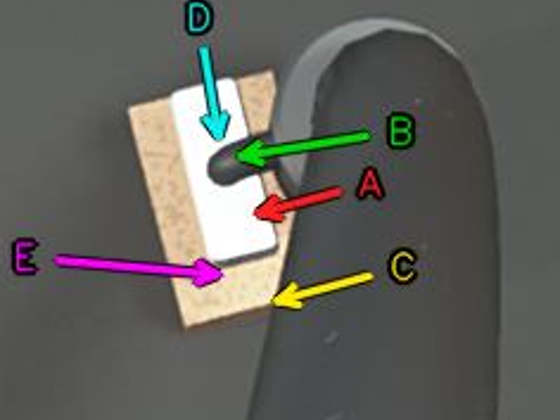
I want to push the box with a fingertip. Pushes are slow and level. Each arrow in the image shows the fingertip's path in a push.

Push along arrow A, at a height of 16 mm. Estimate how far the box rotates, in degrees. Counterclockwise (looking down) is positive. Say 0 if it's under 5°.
0
